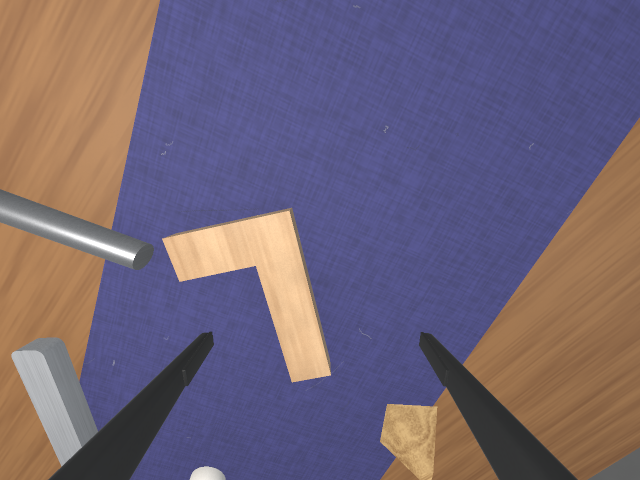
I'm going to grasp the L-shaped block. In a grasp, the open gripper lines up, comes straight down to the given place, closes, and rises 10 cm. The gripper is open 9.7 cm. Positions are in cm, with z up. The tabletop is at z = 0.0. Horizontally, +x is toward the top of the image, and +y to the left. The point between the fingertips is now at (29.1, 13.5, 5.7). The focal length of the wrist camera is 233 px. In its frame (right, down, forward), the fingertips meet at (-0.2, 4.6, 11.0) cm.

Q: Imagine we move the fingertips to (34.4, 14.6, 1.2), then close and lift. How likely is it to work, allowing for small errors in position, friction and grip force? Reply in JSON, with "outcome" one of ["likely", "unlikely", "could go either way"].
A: {"outcome": "unlikely"}
